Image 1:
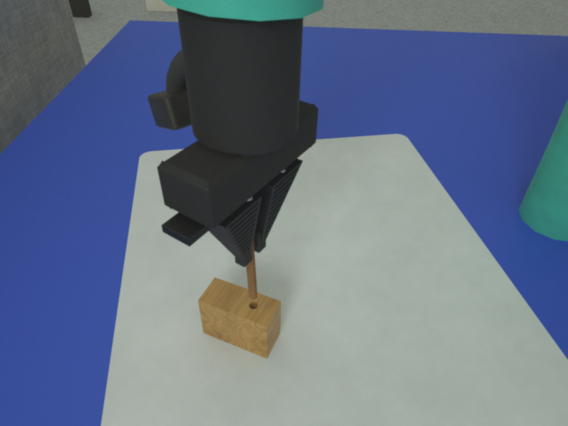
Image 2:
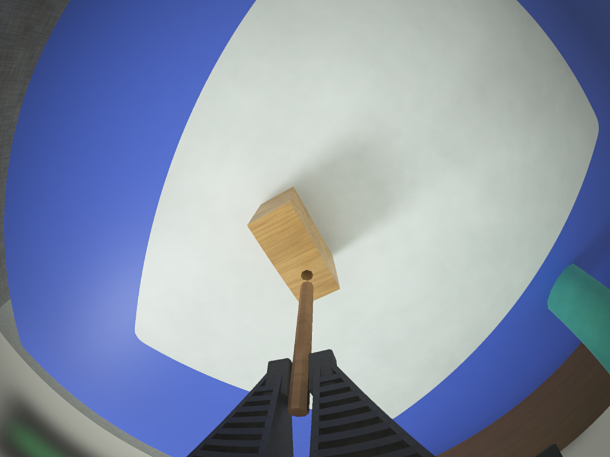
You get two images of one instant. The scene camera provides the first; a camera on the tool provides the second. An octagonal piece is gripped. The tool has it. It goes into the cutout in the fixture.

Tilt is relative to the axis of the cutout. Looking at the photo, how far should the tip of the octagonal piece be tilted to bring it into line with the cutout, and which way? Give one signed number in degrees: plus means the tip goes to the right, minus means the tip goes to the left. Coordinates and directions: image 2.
-3°
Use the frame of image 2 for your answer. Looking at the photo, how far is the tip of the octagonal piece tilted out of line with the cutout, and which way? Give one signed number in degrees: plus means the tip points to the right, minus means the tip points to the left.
3°
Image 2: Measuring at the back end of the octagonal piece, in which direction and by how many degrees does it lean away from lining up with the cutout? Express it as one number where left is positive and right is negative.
+3°
